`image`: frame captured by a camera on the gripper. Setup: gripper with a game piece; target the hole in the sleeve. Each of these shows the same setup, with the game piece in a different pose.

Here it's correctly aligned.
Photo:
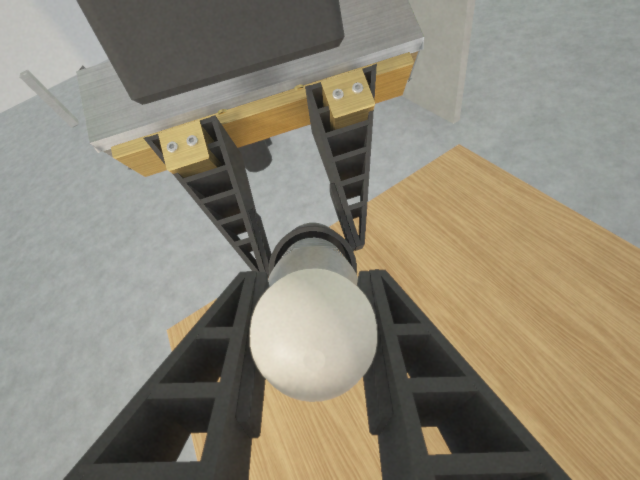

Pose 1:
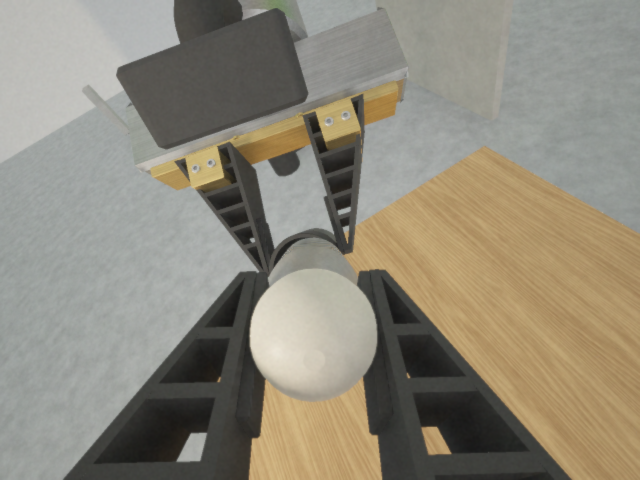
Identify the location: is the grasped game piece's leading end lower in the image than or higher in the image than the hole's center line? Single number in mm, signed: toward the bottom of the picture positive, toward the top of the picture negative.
-3.9
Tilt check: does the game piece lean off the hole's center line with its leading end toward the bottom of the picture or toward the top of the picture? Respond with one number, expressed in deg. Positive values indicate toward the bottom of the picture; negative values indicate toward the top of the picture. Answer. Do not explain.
0.0
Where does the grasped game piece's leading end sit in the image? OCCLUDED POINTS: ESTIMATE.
(313, 270)
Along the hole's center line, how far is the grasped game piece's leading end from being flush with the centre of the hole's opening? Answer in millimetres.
Can't tell exactly from nearly end-on: roughly 12 to 26 mm. A look from the side would settle it.

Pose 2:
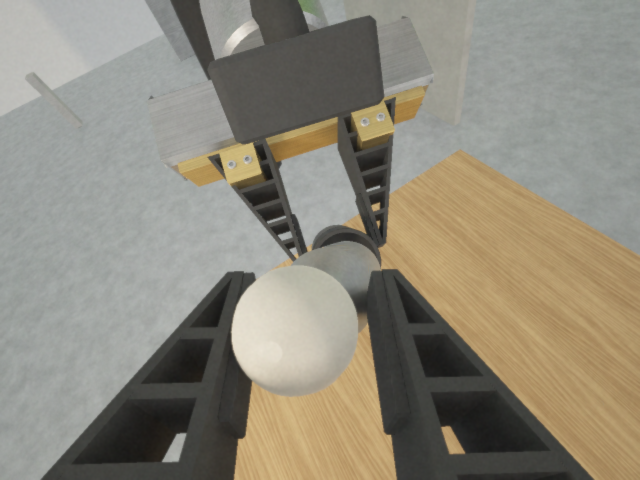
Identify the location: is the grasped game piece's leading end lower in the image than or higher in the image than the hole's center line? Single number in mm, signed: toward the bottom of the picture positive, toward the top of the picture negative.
-0.8
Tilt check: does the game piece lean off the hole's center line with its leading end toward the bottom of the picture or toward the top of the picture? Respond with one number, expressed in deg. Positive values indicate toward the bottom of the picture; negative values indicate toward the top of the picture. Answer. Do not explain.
1.6
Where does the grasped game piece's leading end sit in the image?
(347, 274)
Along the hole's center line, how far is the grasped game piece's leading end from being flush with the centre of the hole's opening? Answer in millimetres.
Can't tell exactly from nearly end-on: roughly 19 to 34 mm. A look from the side would settle it.

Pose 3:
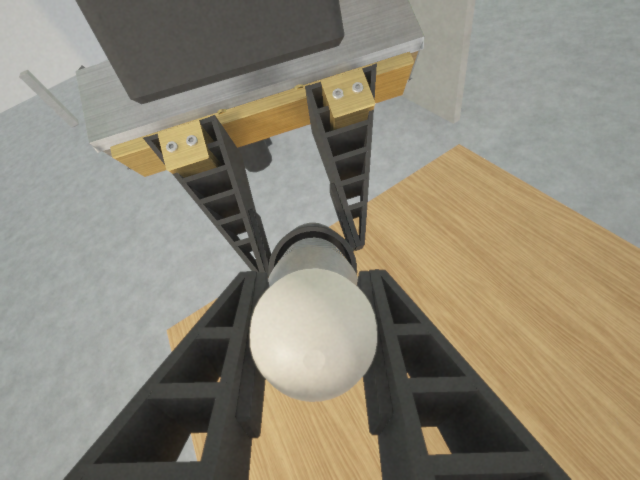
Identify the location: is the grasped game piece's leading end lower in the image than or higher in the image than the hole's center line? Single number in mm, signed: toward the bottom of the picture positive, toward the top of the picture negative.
0.0
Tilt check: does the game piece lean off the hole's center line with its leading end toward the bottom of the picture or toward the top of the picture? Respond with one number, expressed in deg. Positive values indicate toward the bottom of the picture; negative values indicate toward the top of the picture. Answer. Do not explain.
0.0
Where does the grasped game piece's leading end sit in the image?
(313, 270)
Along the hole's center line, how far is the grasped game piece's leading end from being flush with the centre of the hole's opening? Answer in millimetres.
Can't tell exactly from nearly end-on: roughly 0 to 3 mm. A look from the side would settle it.

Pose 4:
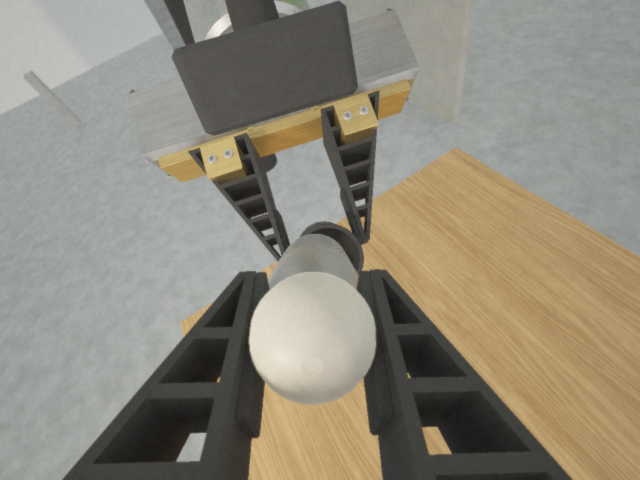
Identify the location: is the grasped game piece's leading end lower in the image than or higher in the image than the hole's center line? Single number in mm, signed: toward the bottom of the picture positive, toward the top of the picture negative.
-1.4
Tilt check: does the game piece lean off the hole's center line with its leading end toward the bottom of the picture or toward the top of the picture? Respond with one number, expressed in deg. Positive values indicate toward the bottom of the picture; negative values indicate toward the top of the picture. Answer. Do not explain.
-1.9
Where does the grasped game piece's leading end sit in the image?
(315, 266)
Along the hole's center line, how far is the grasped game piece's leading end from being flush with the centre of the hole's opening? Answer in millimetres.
Can't tell exactly from nearly end-on: roughly 15 to 30 mm. A look from the side would settle it.

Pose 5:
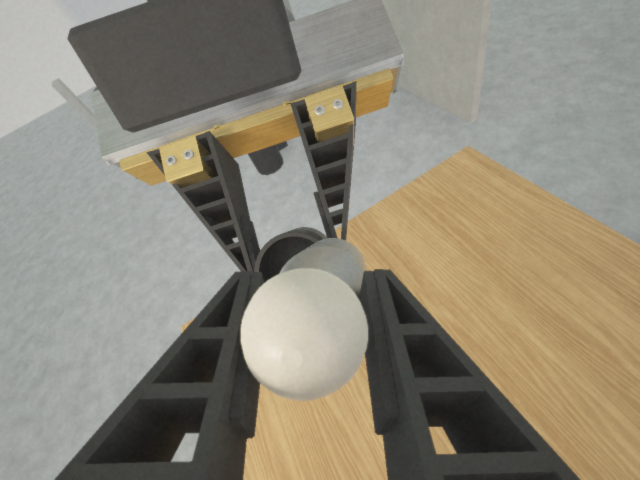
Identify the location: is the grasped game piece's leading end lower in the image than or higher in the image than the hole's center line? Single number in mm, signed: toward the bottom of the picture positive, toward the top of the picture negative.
-2.6
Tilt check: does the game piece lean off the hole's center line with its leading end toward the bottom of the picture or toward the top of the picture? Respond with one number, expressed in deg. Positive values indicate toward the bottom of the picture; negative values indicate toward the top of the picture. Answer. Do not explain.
0.1
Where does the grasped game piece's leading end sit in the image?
(332, 270)
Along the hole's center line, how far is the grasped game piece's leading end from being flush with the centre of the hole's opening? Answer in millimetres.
Can't tell exactly from nearly end-on: roughly 1 to 14 mm. A look from the side would settle it.

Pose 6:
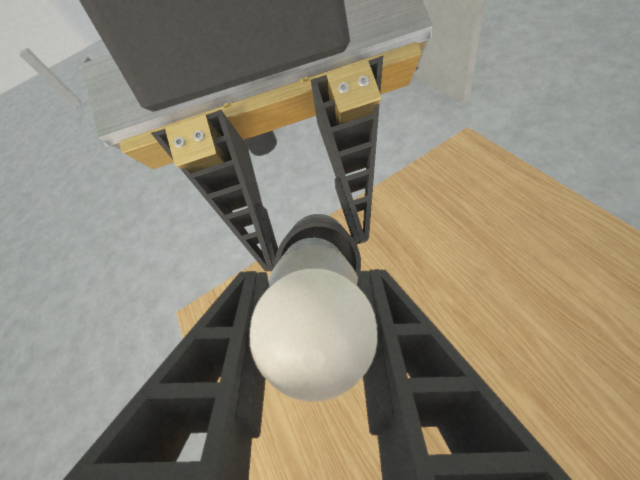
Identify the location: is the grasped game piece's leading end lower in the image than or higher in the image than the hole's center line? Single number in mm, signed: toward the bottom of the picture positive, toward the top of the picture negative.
1.4
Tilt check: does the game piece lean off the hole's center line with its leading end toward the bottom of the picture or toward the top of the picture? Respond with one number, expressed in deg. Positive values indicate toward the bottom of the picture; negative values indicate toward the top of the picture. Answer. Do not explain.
3.4
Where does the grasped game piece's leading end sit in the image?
(313, 270)
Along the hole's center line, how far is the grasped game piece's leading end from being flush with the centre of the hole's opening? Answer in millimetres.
Can't tell exactly from nearly end-on: roughly 0 to 7 mm. A look from the side would settle it.

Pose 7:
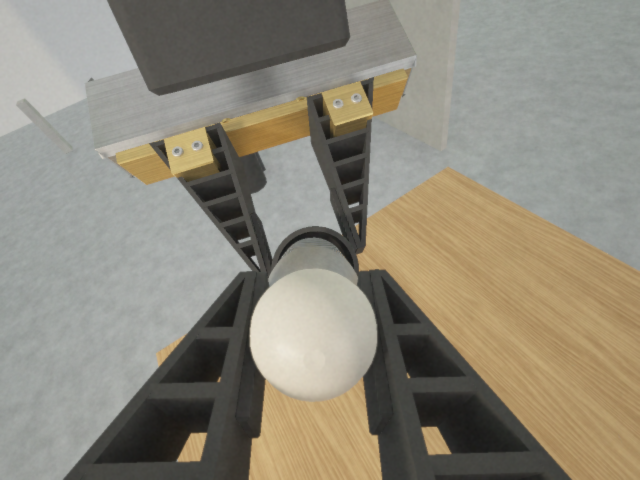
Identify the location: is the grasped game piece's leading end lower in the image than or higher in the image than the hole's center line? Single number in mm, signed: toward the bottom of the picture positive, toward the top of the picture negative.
0.0
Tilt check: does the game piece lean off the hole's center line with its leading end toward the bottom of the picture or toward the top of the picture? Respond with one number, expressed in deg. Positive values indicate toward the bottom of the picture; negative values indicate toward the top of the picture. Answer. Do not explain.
-4.8
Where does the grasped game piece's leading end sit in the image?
(313, 270)
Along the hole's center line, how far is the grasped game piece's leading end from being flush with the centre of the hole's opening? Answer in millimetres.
Can't tell exactly from nearly end-on: roughly 0 to 4 mm. A look from the side would settle it.
